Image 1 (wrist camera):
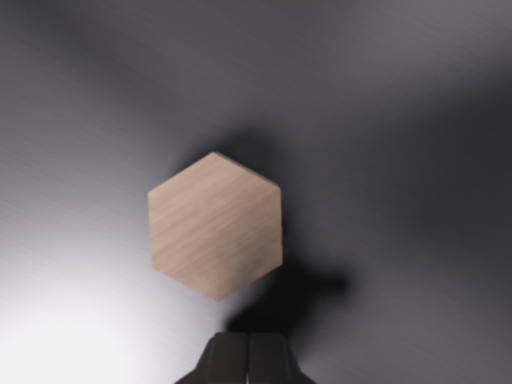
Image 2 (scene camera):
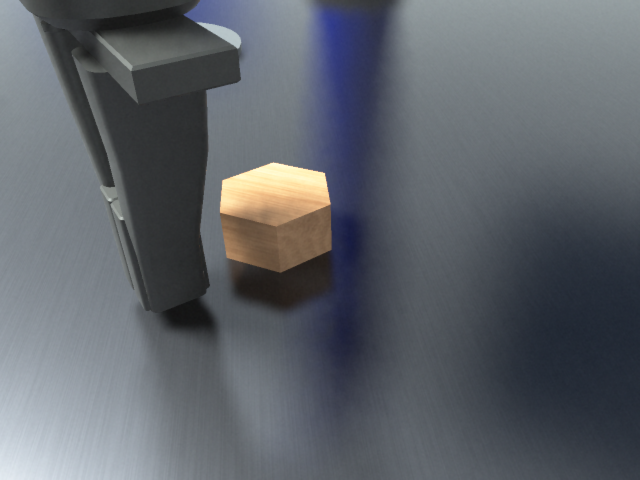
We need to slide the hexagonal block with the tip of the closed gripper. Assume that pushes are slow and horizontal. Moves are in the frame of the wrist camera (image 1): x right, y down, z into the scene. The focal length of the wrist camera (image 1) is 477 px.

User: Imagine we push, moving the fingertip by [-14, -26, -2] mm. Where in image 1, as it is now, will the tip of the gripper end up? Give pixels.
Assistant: [197, 274]

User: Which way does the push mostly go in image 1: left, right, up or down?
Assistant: up

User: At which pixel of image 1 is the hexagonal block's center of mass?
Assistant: [218, 223]

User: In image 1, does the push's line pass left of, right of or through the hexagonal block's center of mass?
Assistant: Left of it

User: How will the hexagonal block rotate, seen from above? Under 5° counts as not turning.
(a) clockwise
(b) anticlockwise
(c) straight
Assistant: a
